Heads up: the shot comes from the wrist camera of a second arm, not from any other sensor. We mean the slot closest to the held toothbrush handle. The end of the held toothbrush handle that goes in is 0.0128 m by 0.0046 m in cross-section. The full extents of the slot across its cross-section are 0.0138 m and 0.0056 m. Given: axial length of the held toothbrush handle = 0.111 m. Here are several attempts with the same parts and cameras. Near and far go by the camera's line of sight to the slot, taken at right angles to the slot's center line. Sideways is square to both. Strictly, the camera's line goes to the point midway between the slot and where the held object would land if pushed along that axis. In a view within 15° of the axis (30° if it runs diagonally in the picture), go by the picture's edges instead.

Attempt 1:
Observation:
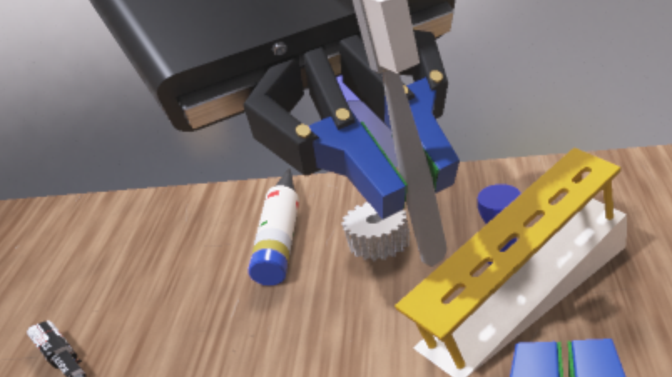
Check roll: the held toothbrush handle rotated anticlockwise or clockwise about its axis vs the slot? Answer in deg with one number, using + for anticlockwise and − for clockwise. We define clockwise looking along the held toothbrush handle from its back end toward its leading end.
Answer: -1.7

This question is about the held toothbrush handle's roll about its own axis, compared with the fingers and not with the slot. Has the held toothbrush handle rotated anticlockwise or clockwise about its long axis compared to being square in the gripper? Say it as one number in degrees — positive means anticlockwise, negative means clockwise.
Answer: 8.5
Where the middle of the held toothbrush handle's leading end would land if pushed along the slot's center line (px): (450, 295)

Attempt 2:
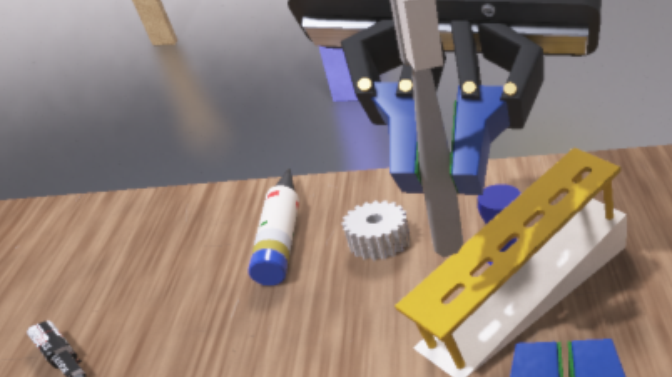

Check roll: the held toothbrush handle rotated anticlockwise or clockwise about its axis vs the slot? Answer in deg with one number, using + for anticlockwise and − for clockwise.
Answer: -24.2

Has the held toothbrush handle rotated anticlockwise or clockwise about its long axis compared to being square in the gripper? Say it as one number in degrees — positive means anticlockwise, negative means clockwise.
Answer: 27.1
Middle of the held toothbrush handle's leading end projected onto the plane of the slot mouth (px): (464, 290)
